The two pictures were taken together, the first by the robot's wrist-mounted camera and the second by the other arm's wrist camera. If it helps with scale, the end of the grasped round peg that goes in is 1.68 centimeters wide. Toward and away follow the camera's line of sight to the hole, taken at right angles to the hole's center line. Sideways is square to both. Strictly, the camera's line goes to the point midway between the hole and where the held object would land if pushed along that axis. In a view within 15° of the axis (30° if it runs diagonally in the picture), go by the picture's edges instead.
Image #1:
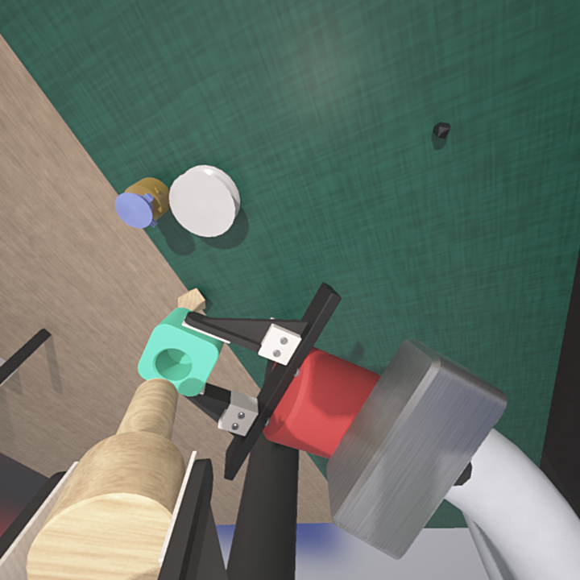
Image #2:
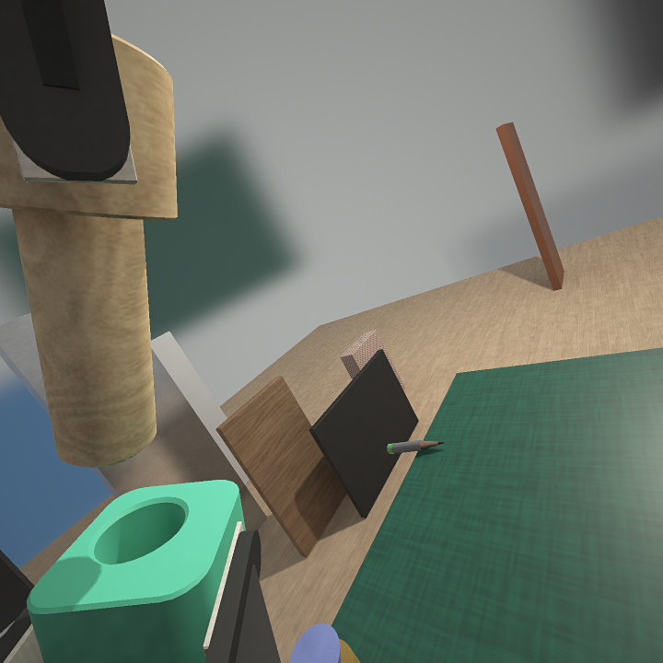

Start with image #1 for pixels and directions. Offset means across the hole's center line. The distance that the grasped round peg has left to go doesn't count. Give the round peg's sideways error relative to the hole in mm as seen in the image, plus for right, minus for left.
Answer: +1.2 mm
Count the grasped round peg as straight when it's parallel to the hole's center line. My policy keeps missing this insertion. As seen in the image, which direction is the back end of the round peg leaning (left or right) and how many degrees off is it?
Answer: Right, 8 degrees
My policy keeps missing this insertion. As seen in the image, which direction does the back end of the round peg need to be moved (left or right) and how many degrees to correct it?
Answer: Left, 8 degrees
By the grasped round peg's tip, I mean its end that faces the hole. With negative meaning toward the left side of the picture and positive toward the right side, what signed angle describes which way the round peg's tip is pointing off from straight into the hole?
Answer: -8°
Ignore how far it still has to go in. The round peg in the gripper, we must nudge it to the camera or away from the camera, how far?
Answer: To the camera, 1.7 mm.
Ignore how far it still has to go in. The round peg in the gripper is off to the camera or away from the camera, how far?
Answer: Away from the camera, 1.7 mm.
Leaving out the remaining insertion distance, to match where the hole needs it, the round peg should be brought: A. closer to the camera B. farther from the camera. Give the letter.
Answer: A
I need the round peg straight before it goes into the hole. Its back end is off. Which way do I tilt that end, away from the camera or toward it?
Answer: Away from the camera.
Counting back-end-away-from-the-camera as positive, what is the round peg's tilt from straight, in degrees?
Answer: -13 degrees
